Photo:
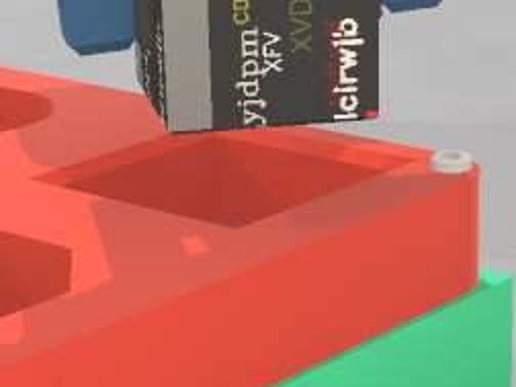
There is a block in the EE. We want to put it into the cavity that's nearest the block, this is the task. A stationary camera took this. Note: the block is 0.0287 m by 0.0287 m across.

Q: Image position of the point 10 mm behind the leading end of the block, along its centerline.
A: (251, 29)
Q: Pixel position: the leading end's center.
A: (253, 101)
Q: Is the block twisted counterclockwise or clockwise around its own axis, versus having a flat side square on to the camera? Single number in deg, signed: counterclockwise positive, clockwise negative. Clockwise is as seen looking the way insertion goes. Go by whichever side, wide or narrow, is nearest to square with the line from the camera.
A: 11
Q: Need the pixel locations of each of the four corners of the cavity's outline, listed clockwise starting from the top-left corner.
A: (45, 177), (215, 123), (400, 160), (235, 223)
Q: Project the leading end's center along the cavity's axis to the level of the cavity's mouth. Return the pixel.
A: (256, 176)
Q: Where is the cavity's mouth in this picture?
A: (224, 169)
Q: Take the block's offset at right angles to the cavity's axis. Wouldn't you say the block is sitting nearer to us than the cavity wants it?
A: Yes
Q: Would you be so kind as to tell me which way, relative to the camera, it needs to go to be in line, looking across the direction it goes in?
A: Away from the camera
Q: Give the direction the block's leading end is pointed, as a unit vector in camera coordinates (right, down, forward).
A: [0.01, 0.90, 0.44]
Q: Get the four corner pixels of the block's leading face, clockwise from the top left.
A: (141, 83), (327, 70), (373, 119), (172, 134)
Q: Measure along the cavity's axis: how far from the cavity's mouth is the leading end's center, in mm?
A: 10.9 mm
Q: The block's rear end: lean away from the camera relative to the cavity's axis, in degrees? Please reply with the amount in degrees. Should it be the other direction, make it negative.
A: -1
